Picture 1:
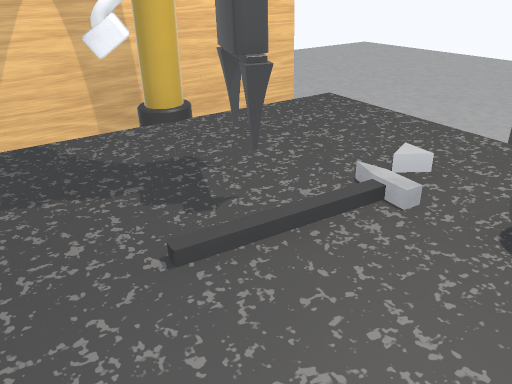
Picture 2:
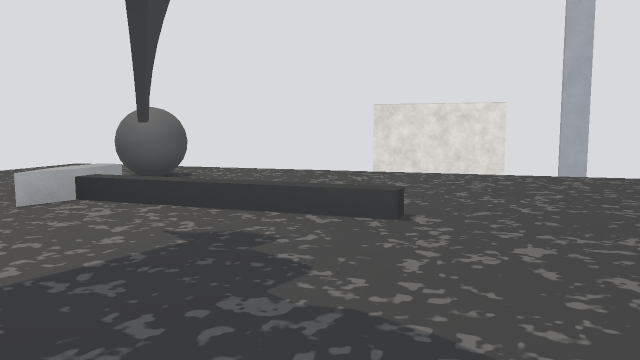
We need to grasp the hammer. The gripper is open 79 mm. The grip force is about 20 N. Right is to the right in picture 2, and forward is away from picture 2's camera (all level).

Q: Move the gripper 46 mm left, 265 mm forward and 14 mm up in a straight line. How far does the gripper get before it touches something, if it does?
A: All the way
